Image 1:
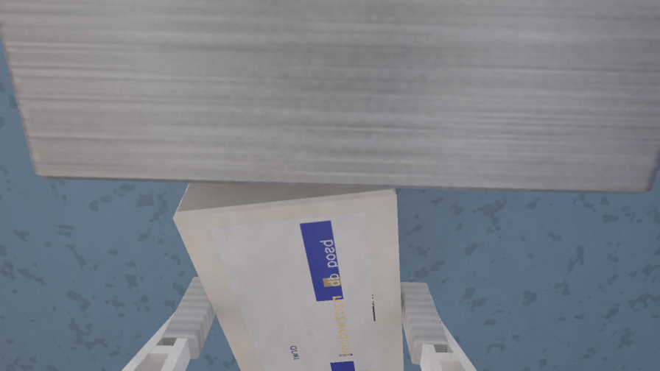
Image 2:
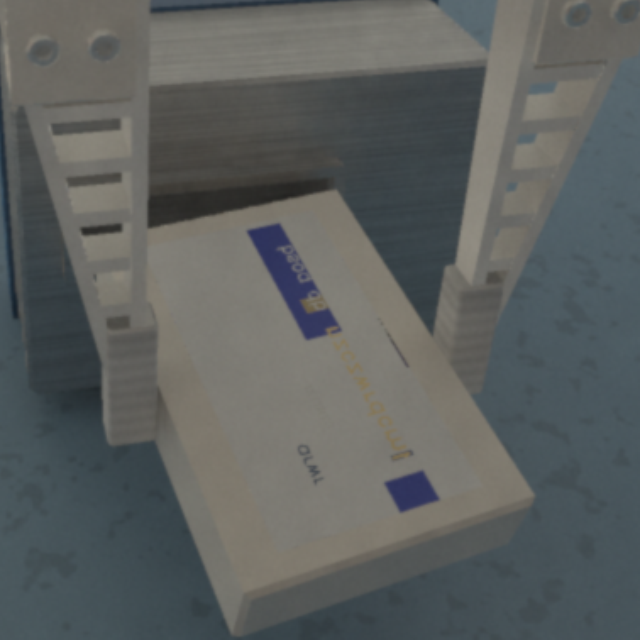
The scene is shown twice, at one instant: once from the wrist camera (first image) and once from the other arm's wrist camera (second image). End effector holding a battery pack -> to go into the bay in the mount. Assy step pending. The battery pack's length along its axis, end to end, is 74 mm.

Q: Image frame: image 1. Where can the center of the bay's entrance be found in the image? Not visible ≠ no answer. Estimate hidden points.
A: (284, 151)
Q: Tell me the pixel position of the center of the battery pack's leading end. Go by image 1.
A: (284, 184)
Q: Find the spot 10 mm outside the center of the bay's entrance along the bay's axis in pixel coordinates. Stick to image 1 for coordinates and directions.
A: (284, 190)
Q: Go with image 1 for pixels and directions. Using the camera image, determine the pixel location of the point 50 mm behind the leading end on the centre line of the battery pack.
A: (314, 316)
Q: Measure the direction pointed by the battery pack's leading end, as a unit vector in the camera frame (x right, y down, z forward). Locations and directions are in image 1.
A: [-0.13, -0.81, -0.57]
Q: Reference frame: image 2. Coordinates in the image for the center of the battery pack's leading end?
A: (216, 235)
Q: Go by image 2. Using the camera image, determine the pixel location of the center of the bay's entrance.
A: (206, 227)
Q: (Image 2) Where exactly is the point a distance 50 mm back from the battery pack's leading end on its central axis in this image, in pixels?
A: (323, 442)
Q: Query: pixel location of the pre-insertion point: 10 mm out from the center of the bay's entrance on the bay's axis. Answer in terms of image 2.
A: (218, 254)
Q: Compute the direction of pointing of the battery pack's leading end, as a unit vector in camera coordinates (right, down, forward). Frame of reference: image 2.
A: [-0.35, -0.66, 0.66]
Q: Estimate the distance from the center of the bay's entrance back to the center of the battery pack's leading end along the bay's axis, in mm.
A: 7.2 mm
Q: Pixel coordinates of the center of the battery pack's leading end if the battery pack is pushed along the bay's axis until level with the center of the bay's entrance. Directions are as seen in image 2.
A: (207, 216)
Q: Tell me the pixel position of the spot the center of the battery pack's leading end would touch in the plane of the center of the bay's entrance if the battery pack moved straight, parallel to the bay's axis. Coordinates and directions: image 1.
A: (284, 155)
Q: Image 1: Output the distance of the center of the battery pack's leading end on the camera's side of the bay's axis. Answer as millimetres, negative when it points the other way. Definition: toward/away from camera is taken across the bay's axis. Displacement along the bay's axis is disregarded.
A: 2.7
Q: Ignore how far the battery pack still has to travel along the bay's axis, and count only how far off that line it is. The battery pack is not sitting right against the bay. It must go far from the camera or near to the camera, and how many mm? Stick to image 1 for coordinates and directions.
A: Far from the camera, by 2.7 mm.
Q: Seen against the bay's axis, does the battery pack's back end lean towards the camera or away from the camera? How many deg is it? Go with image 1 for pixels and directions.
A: Away, 13°
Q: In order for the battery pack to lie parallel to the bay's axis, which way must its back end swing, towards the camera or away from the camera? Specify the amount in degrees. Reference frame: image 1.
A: Towards, 13°
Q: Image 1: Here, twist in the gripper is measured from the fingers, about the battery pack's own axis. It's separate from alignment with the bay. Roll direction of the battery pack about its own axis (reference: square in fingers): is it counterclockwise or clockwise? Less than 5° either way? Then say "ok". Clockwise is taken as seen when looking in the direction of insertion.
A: ok
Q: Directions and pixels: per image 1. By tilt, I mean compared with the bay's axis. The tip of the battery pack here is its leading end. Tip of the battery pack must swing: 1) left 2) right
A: 2
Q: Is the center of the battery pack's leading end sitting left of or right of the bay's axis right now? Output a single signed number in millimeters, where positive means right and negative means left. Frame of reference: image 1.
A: -0.1
